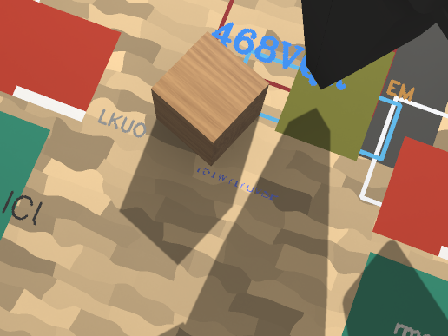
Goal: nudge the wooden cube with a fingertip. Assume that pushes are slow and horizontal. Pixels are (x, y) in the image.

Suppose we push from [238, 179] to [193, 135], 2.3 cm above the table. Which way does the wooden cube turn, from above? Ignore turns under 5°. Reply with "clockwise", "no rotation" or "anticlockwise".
clockwise
